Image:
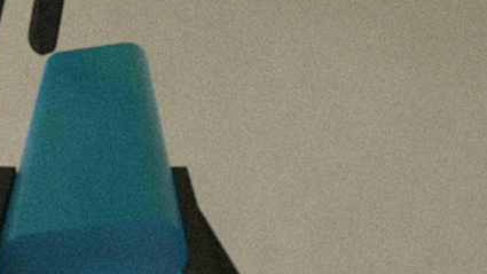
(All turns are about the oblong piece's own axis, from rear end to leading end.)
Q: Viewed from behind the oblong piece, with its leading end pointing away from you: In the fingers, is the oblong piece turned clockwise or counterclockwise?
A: counterclockwise
